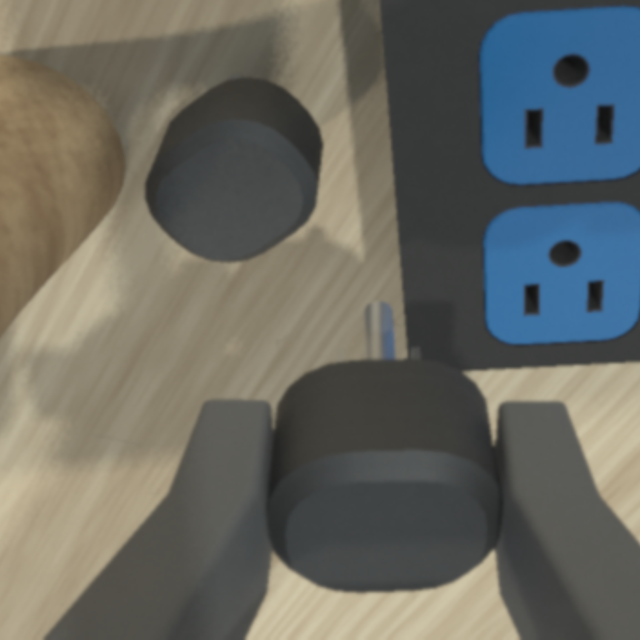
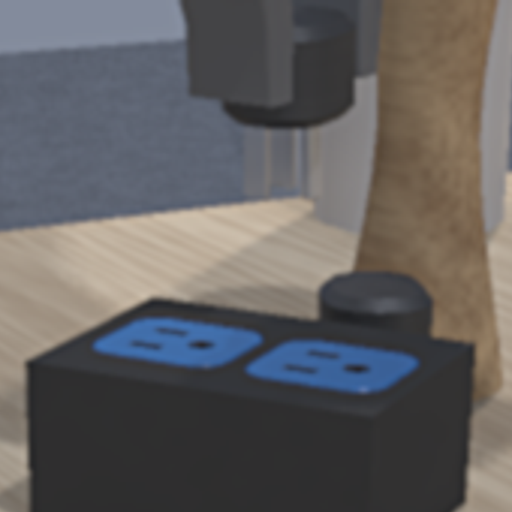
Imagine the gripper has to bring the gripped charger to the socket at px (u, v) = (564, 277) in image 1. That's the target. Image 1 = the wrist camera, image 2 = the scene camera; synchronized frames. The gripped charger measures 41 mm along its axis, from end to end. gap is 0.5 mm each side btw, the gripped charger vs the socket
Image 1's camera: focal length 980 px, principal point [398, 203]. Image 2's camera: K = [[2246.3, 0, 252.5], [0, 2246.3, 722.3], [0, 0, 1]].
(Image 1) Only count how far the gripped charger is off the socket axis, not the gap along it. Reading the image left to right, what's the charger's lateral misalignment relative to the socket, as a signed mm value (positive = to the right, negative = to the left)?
-35 mm
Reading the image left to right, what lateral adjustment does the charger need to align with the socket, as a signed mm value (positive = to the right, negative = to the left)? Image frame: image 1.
+35 mm
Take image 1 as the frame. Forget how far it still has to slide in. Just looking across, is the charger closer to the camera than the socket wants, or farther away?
closer
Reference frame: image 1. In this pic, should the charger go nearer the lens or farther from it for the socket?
Farther
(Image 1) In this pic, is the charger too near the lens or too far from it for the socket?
Too near
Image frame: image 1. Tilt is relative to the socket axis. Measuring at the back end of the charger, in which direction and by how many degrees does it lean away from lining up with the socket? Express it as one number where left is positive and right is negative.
-2°
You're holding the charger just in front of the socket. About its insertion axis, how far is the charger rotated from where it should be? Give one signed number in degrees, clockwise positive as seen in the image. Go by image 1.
+4°
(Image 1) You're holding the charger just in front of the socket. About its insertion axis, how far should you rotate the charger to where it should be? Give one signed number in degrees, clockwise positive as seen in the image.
-4°
